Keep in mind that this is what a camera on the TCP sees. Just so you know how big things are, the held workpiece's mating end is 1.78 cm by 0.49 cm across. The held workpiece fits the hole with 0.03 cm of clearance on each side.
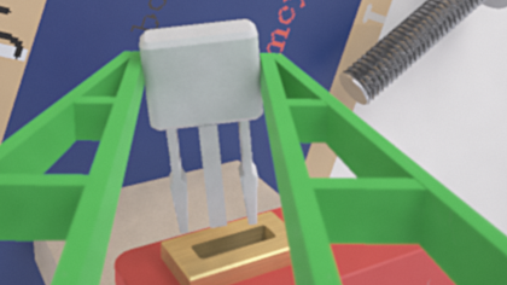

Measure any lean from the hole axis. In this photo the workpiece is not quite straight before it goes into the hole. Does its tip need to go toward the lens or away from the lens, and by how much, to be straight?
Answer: Toward the lens, 8°
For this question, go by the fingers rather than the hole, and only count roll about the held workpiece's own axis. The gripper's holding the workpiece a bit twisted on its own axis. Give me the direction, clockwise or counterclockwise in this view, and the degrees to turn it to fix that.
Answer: Clockwise, 4°
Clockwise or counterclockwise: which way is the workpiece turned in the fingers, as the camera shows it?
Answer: counterclockwise
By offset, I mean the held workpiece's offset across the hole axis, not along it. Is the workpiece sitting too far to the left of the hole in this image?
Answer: Yes
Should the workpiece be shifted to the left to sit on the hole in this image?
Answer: No
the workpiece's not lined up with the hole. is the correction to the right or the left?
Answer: to the right
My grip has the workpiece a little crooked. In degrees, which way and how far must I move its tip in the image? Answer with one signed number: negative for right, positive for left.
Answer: 5°
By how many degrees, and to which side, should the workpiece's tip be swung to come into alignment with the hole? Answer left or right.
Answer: 5 degrees, left
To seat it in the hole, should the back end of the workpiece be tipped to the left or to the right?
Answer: right
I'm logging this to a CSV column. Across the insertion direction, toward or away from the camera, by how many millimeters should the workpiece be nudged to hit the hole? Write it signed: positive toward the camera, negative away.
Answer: -1.4
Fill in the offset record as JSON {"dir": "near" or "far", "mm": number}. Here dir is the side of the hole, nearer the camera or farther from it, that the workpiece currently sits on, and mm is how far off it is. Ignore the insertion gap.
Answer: {"dir": "near", "mm": 1.4}
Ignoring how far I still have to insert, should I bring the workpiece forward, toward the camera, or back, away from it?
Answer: I should bring it back.
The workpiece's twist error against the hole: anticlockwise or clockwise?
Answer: The twist error is clockwise.
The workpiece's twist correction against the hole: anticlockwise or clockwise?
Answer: The twist correction is anticlockwise.
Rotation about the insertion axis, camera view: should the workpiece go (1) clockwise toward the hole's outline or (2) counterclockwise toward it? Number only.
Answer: 2
